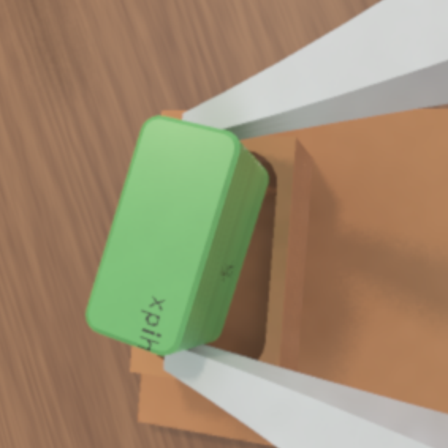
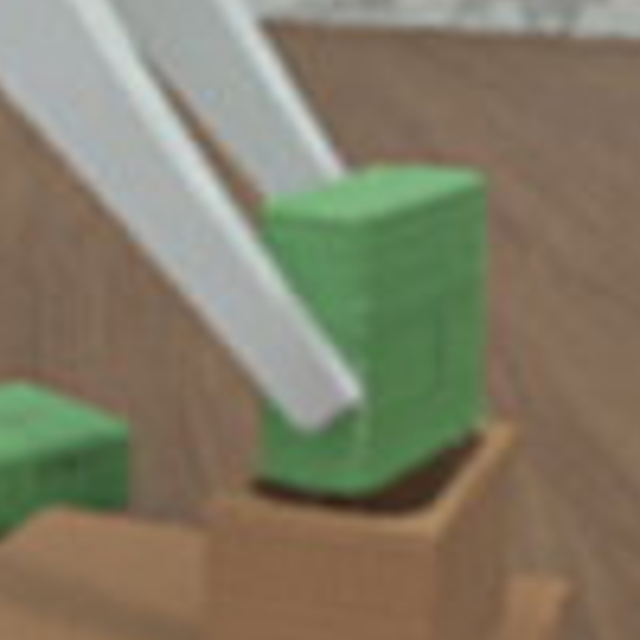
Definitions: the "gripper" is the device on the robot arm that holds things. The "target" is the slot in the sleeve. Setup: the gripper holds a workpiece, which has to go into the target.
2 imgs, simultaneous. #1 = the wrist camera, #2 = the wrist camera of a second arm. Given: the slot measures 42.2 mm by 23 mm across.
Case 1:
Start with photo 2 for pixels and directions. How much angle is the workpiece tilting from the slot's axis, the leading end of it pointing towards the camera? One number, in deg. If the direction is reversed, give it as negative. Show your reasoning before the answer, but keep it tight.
If it were straight, the workpiece would be seen about 73° from end-on
It's seen about 72° from end-on
Its rear end leans 73 - 72 = 1° nearer to the camera, so its leading end points further from the camera
So: -1

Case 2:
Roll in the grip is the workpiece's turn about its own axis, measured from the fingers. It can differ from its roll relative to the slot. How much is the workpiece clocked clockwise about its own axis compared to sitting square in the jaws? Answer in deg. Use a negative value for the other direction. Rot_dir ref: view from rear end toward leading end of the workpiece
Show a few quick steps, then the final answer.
Across its leading end, its midline runs from (325, 443) to (422, 459)
Square in the fingers, that would run from (320, 446) to (426, 456)
So it's rolled about 13° clockwise
So: 13

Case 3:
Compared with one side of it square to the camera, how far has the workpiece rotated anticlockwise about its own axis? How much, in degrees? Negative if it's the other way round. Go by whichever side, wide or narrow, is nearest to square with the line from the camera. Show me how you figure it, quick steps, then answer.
Across its leading end, its midline runs from (325, 443) to (422, 459)
Square to the camera, that would run from (318, 450) to (428, 451)
So it's rolled about 28° clockwise
So: -28

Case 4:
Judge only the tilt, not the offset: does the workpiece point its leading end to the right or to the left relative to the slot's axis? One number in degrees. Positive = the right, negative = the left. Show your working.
Leading end at (373, 451)
30 mm back along its center line: (375, 219)
If it were straight, that would be at (384, 219)
The difference has a component of 9.8 px to the left
At about 8.07 px/mm, that's 9.8 / 8.07 = 1.2 mm
Its rear end leans asin(1.2 / 30) = 2° that way, so its leading end points to the right
So: 2

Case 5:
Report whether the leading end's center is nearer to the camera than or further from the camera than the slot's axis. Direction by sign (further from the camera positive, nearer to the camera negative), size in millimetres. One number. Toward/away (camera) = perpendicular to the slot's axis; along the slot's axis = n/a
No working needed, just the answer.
-2.3

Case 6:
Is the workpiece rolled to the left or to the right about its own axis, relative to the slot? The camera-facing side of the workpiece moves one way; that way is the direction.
Left

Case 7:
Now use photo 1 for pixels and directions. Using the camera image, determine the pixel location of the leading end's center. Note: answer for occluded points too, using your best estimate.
(205, 246)

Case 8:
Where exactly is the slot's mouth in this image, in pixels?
(209, 258)

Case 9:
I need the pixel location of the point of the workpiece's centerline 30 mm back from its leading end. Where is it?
(165, 235)

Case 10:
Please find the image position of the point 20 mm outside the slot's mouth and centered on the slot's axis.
(181, 255)

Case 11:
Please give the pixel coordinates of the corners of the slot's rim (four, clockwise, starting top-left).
(160, 148), (279, 150), (263, 377), (143, 360)

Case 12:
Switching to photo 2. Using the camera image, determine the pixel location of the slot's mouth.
(373, 462)

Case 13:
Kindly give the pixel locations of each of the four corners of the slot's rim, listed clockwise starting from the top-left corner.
(234, 498), (335, 409), (495, 429), (419, 524)

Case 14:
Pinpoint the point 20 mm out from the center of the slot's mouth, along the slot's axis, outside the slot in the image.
(380, 310)

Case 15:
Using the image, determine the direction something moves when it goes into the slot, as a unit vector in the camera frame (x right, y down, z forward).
[-0.08, 0.98, 0.16]

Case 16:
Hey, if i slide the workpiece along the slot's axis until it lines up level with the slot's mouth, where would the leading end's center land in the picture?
(372, 467)

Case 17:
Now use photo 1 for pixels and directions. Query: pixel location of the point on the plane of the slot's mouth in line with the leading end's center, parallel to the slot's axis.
(208, 246)
